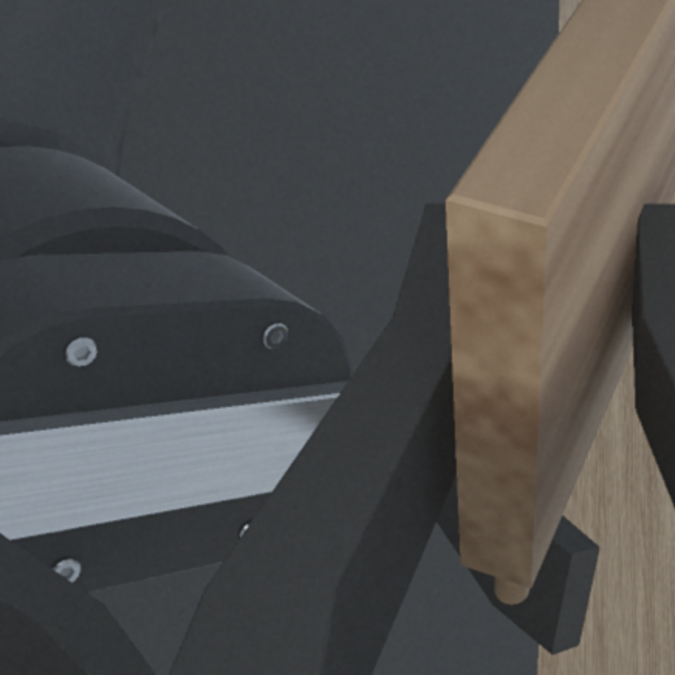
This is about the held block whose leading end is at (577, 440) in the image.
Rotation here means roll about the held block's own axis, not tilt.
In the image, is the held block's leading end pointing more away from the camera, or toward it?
Away
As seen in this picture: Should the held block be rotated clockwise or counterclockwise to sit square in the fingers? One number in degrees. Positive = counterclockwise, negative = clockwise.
19
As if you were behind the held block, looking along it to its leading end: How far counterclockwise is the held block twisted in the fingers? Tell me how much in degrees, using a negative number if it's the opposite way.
-19
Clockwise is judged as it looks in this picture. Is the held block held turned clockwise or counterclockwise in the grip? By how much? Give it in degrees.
19 degrees clockwise
